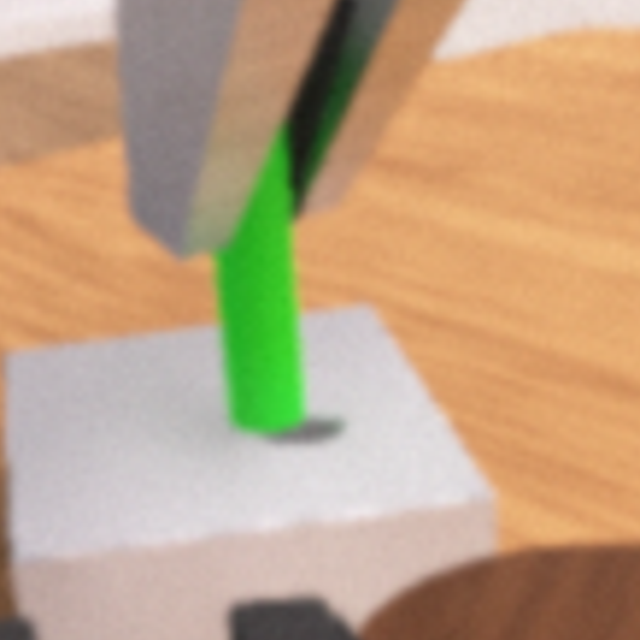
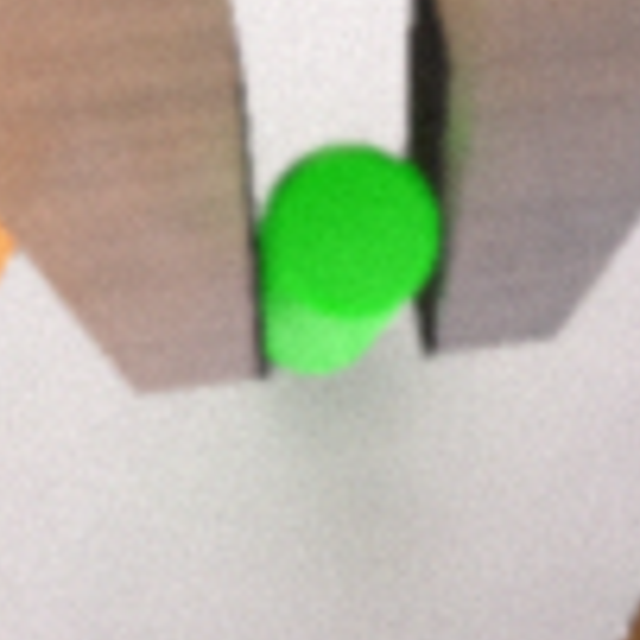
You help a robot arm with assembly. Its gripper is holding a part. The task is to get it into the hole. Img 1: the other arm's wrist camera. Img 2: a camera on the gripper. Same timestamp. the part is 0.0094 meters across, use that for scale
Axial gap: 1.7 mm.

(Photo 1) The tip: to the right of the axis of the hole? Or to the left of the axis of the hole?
left
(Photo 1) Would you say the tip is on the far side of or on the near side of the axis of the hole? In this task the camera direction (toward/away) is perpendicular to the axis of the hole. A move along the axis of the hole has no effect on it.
near side
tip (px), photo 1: (268, 421)
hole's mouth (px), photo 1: (302, 427)
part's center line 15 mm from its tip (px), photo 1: (257, 299)
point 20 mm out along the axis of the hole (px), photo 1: (289, 265)
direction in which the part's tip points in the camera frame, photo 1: [0.10, 0.88, 0.46]
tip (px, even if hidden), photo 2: (312, 310)
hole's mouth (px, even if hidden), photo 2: (254, 297)
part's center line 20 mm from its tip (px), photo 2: (327, 279)
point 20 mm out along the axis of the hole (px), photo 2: (260, 264)
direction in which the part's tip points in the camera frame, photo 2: [-0.07, 0.04, 1.00]
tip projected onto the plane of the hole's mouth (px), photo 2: (311, 312)
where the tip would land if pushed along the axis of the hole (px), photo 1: (269, 435)
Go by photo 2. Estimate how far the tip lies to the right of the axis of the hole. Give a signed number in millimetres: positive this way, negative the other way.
4.2
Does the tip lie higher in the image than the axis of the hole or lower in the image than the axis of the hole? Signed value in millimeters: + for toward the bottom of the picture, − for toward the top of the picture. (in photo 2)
1.1
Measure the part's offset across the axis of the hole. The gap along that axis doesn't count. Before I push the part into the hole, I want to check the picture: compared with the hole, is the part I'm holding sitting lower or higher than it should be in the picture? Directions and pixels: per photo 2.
lower
